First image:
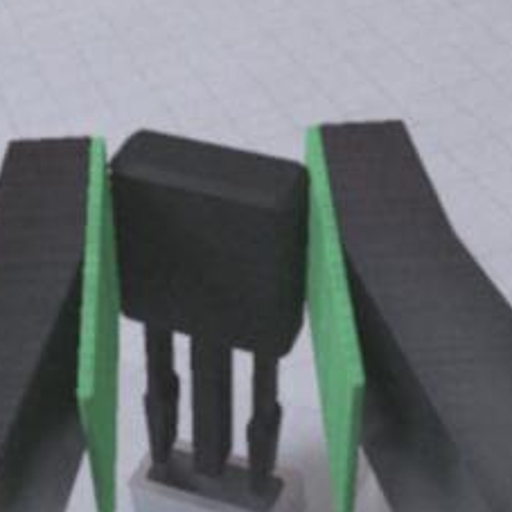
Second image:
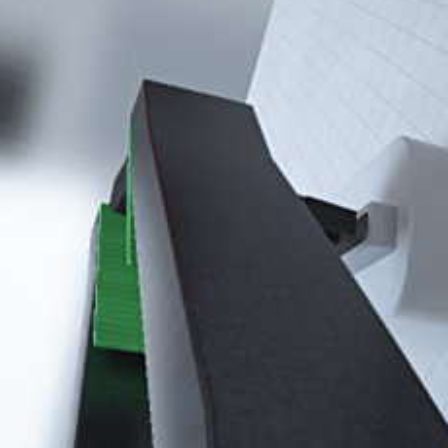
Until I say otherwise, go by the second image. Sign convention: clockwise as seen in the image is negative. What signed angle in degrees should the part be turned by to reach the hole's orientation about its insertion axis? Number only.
-3
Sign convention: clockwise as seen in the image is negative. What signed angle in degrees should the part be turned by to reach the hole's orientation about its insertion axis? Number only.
-3
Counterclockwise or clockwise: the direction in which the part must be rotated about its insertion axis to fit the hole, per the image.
clockwise
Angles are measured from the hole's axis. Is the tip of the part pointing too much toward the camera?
No
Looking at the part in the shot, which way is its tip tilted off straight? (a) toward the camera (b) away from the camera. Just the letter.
b
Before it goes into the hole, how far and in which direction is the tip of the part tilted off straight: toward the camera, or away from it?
6° away from the camera
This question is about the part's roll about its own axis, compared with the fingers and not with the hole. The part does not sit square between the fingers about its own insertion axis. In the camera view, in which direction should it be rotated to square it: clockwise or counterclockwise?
Counterclockwise
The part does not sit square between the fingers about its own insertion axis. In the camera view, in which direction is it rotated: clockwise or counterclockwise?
Clockwise
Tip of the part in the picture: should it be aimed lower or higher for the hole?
higher
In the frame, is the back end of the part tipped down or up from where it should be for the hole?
up
